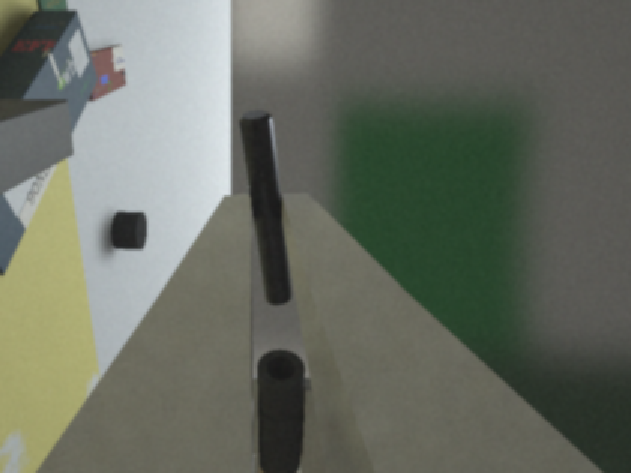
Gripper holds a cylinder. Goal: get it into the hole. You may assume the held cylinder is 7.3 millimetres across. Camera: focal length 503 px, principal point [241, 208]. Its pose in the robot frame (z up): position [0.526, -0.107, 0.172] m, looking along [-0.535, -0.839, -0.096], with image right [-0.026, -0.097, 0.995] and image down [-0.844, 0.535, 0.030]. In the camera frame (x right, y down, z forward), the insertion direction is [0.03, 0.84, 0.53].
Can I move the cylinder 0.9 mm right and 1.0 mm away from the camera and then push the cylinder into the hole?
Not yet. Tilt the cylinder's tail end 6.3° right and 2.8° towards the camera, pivoting on its tip. Then make that move, and push it straight in.
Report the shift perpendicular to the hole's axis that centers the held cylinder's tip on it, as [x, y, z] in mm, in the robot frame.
[0.0, -1.0, 0.9]
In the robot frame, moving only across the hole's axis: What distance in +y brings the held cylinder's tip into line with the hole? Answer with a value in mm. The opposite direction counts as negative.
-1.0
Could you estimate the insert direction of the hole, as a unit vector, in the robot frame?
[-1.00, 0.00, 0.00]
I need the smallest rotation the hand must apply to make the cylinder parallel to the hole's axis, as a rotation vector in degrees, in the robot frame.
[0, -6, 3]
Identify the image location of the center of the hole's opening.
[281, 368]
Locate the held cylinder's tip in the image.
[278, 299]
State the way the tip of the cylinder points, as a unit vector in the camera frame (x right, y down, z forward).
[0.14, 0.87, 0.48]
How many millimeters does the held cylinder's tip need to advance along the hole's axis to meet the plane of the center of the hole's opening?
27.9 mm
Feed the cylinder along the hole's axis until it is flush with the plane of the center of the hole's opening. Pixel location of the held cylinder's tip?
[277, 370]
